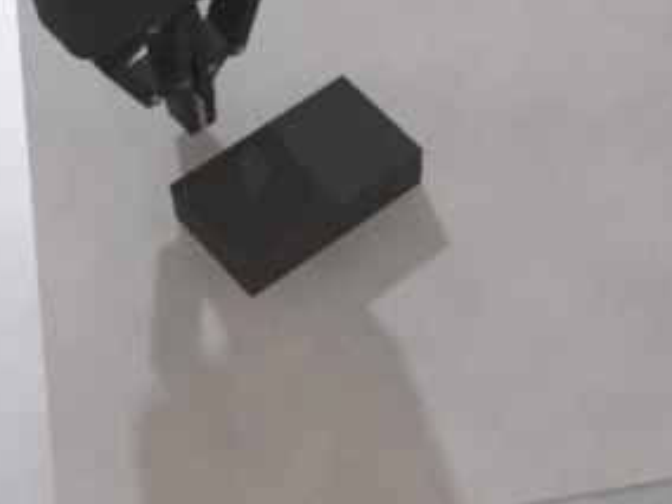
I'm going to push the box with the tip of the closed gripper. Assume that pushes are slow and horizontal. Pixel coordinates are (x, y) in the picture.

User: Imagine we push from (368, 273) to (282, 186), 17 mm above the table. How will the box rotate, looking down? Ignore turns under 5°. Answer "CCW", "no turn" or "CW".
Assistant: CW
